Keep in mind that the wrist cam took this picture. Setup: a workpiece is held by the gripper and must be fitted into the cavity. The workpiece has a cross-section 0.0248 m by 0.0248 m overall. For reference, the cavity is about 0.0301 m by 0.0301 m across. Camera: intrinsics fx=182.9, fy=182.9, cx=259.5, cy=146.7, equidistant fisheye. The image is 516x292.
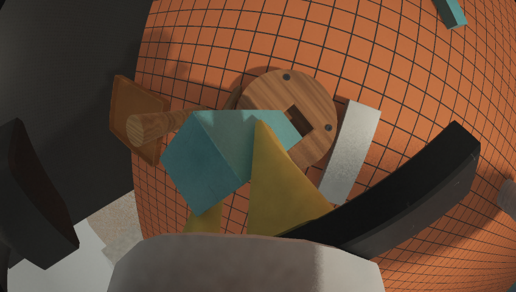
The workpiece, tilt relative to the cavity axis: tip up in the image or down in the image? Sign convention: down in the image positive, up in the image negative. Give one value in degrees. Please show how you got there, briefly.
Tip at (279, 134)
50 mm back along its center line: (247, 147)
If it were straight, that would be at (257, 156)
The difference has a component of 7.9 px up in the image
At about 2.05 px/mm, that's 7.9 / 2.05 = 3.9 mm
Its rear end leans asin(3.9 / 50) = 4° that way, so its tip points down in the image
So: 4

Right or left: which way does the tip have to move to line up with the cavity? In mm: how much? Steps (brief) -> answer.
Tip at (279, 134), cavity at (292, 126)
Gap along the axis ≈ 45.7 mm
Pushed straight in, it lands at (288, 124)
Its miss has a component of 3.7 px left
Scale that way ≈ 1.03 px/mm
Offset = 3.7 / 1.03 = 3.6 mm
So: 3.6 mm right

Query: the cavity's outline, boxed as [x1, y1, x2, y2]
[270, 103, 314, 147]

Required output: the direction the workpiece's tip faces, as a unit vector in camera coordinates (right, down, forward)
[0.39, -0.18, 0.90]

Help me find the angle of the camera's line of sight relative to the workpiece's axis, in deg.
18
